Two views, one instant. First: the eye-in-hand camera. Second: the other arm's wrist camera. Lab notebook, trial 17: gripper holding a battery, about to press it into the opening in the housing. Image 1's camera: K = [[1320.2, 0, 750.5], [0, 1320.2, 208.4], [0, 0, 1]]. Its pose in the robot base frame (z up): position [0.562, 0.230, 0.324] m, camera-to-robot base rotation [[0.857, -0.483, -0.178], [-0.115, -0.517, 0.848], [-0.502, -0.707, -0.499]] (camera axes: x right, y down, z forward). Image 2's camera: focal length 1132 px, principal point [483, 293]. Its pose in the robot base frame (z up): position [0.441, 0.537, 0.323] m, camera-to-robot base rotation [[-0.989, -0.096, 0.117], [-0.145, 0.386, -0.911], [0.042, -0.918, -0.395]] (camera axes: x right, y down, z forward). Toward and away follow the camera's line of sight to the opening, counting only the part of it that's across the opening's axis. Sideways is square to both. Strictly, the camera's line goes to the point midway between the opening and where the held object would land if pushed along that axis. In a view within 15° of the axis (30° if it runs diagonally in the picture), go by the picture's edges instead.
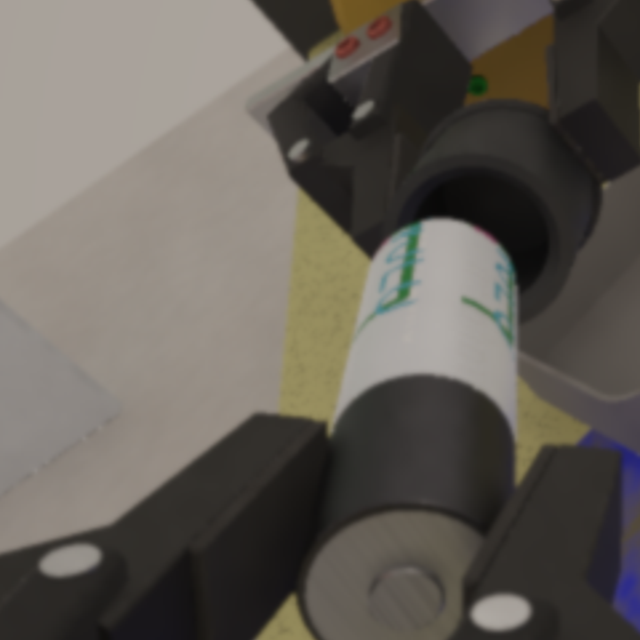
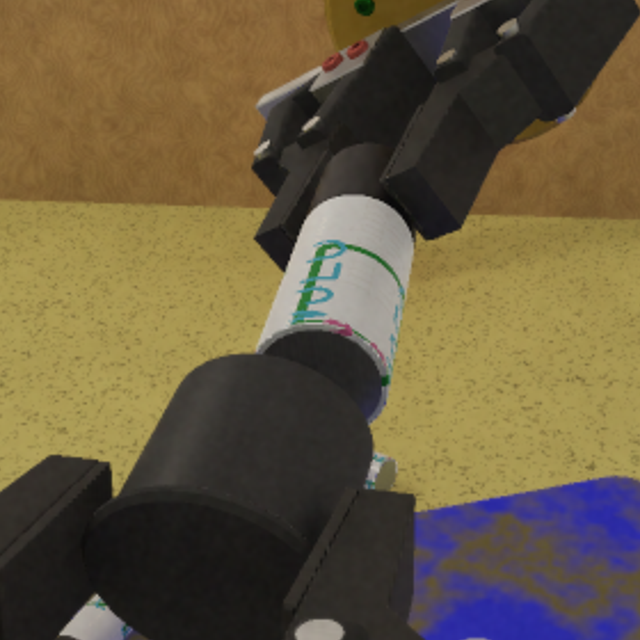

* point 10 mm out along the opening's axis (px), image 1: [464, 269]
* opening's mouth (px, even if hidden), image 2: [272, 433]
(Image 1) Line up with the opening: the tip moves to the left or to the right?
right
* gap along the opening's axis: 11.4 mm
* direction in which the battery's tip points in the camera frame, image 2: [-0.03, 0.49, -0.87]
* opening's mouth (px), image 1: [478, 244]
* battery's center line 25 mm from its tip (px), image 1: [432, 368]
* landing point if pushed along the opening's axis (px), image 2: [297, 436]
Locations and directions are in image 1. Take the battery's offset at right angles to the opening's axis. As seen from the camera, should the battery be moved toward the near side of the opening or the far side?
near
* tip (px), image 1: [442, 285]
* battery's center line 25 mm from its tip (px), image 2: [341, 300]
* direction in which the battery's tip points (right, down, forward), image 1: [-0.16, -0.38, 0.91]
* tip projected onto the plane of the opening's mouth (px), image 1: [459, 256]
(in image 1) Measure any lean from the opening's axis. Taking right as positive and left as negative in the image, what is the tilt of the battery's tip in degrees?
-10°
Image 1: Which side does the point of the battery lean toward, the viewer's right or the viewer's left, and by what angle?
The viewer's left, 10°
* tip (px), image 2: [318, 384]
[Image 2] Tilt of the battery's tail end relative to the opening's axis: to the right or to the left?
left
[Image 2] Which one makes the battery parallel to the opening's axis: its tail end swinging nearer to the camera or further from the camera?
nearer
